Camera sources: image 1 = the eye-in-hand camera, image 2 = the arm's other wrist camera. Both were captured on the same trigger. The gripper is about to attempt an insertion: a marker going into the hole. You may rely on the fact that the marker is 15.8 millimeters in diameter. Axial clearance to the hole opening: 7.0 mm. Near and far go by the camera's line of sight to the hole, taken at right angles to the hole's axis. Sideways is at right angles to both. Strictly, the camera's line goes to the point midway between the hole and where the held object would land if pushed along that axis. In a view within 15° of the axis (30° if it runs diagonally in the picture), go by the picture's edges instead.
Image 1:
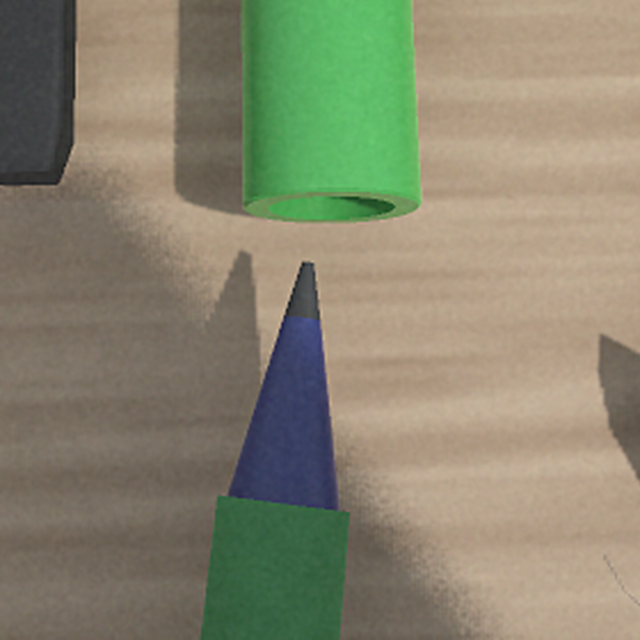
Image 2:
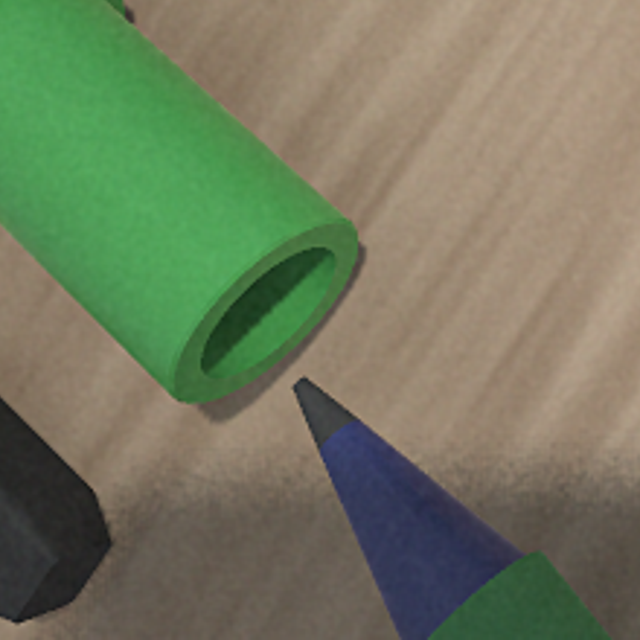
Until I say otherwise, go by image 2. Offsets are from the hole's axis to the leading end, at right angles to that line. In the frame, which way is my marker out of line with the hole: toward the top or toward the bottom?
bottom
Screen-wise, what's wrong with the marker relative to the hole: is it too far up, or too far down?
It's too far down on the screen.
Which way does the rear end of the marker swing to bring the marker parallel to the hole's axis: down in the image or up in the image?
Up
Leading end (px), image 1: (307, 263)
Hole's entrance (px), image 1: (331, 208)
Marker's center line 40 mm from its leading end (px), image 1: (273, 606)
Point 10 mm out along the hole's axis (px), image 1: (333, 287)
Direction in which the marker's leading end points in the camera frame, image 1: [0.12, -0.93, 0.34]
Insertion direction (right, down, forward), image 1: [0.00, -0.96, 0.29]
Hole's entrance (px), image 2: (270, 312)
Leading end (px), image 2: (299, 382)
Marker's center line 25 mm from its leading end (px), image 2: (450, 581)
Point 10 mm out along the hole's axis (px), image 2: (338, 376)
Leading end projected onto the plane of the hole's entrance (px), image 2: (252, 338)
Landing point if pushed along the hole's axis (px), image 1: (306, 208)
